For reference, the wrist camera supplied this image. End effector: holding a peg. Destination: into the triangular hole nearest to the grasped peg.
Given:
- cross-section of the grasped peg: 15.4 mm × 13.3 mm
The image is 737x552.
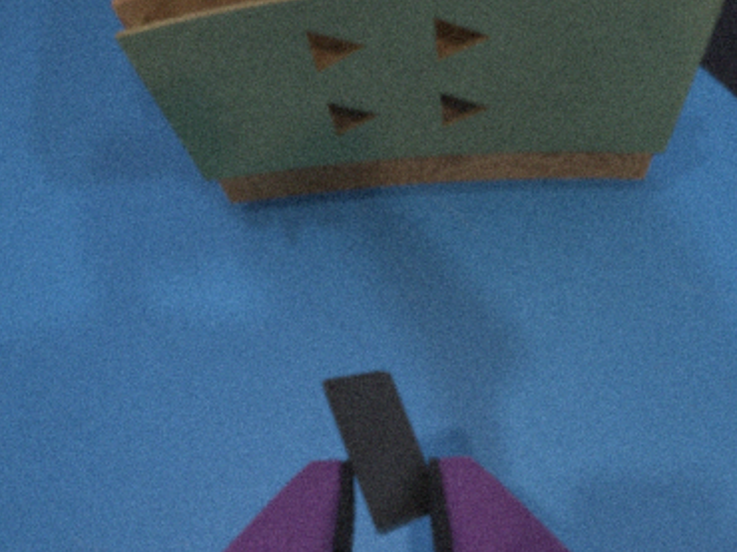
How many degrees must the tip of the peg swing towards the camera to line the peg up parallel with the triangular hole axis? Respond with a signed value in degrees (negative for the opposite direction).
2
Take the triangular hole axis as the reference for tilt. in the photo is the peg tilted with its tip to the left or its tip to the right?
left
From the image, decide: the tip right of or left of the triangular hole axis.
right
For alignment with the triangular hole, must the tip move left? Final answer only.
yes
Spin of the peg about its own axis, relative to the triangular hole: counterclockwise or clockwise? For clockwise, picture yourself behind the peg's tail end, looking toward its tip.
clockwise
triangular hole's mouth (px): (329, 49)
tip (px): (345, 382)
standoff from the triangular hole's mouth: 89 mm
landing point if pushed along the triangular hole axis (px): (346, 51)
